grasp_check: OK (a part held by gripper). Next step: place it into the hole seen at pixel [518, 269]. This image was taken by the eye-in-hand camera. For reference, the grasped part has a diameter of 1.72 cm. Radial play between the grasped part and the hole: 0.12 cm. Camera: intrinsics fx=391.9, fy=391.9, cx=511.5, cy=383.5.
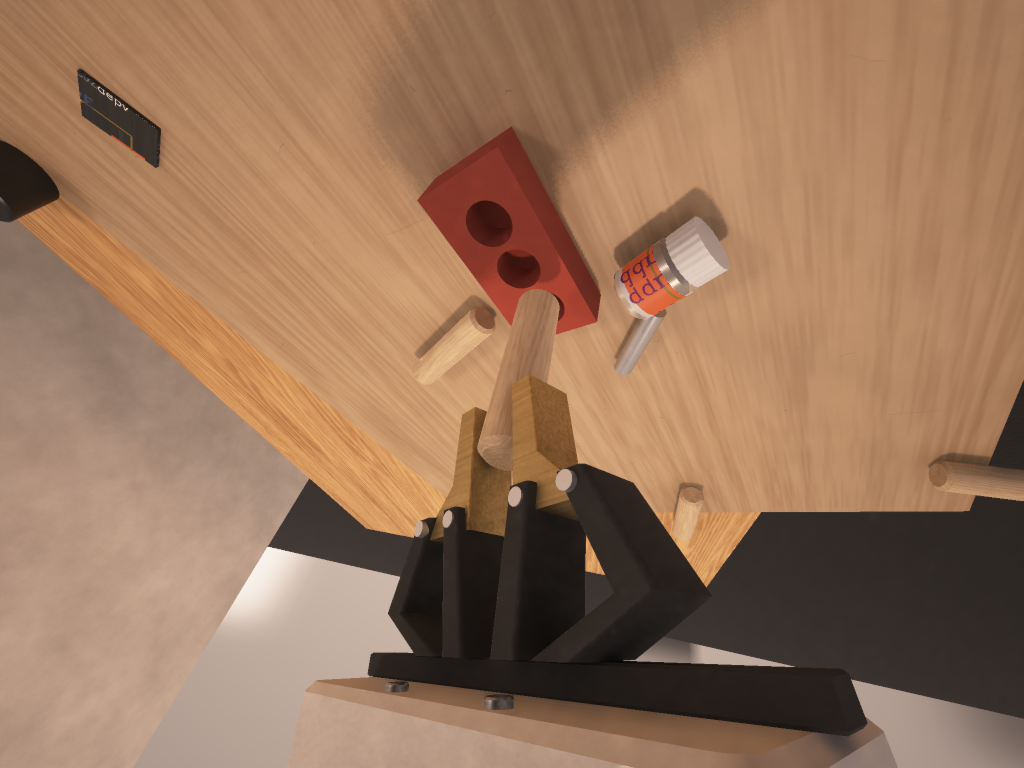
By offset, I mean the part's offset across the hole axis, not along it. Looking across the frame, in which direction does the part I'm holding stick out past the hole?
To the right.
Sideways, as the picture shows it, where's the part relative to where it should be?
Too far right
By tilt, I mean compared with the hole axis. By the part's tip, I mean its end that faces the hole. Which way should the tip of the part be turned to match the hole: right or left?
Right
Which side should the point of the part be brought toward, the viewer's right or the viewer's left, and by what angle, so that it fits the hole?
The viewer's right, 2.2°
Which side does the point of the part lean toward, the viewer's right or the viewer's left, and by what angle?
The viewer's left, 2.2°
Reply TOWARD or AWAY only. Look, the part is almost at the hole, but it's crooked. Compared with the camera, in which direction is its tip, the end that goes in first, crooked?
AWAY
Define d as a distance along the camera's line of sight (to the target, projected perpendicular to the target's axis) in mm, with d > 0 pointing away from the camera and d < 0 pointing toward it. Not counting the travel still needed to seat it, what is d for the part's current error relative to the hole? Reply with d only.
0.9
